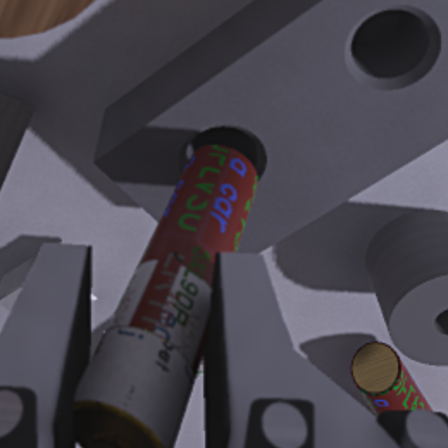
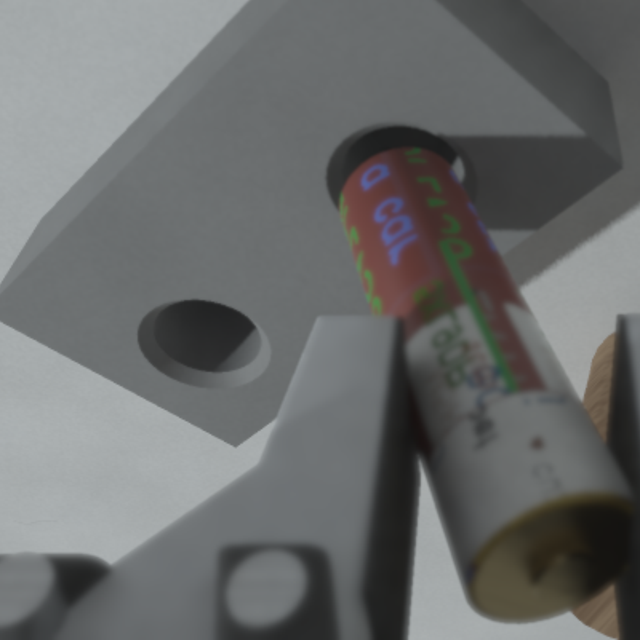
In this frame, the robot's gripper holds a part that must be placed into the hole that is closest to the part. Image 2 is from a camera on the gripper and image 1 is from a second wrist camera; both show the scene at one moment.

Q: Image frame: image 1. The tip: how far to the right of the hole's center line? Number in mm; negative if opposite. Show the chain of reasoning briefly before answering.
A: Tip at (223, 172), hole at (222, 161)
Gap along the axis ≈ 3.1 mm
Pushed straight in, it lands at (222, 162)
Its miss has a component of 0.3 px to the left
Scale that way ≈ 4.89 px/mm
Offset = 0.3 / 4.89 = 0.1 mm
=> -0.1
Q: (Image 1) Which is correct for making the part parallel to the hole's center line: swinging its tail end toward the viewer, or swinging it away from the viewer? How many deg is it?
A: 1° toward
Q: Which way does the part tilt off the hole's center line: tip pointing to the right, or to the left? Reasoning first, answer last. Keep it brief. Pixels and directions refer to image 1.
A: Tip at (223, 172)
30 mm back along its center line: (170, 303)
If it were straight, that would be at (234, 306)
The difference has a component of 64.6 px to the left
At about 6.52 px/mm, that's 64.6 / 6.52 = 9.9 mm
Its tail end leans asin(9.9 / 30) = 19° that way, so its tip points to the right
=> right
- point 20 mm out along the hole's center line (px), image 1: (229, 237)
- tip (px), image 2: (399, 199)
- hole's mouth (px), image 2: (402, 184)
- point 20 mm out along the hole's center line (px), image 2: (385, 304)
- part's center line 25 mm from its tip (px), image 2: (460, 339)
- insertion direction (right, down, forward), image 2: [0.00, -0.60, 0.80]
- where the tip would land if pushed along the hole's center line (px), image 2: (402, 182)
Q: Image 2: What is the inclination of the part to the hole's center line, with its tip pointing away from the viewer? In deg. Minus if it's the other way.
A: 8
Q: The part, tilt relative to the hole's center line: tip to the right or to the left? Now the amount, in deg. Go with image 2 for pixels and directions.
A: 18° left
